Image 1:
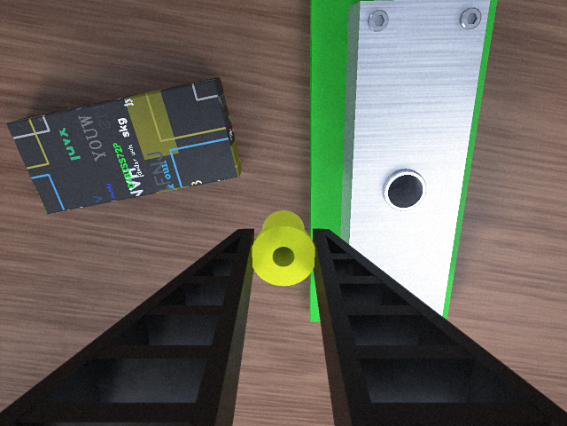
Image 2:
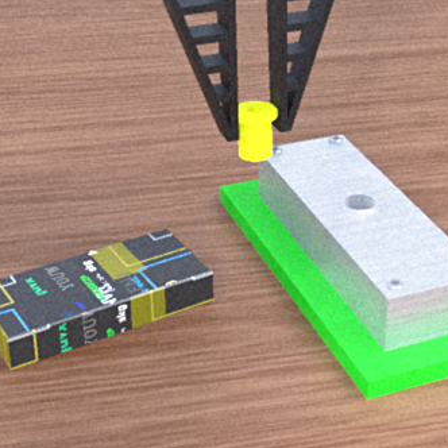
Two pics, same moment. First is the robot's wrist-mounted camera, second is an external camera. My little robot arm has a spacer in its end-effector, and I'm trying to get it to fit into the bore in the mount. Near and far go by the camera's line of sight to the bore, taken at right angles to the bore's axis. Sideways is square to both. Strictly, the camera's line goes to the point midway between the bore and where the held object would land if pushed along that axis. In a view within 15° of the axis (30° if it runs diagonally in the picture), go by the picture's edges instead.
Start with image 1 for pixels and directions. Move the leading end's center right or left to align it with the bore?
right
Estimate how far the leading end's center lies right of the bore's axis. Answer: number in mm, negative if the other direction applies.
-38.9
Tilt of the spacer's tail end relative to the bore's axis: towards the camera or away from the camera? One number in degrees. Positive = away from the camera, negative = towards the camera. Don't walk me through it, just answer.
-2
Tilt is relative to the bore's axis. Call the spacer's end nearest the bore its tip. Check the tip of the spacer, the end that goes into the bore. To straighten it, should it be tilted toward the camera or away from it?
Toward the camera
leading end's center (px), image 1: (283, 230)
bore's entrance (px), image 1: (405, 191)
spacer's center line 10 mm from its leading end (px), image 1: (283, 245)
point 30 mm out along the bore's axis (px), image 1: (437, 227)
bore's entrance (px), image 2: (359, 202)
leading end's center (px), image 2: (255, 153)
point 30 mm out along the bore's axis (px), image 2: (363, 131)
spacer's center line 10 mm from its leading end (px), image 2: (254, 128)
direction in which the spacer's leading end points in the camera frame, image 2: [0.00, 0.90, 0.43]
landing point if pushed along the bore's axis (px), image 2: (255, 223)
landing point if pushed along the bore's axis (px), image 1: (282, 195)
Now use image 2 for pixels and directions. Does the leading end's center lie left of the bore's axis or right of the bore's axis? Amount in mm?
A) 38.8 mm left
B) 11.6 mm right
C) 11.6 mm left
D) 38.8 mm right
A
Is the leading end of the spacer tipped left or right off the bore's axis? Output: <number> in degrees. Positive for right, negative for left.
2
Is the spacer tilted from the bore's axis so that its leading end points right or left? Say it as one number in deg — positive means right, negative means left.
2
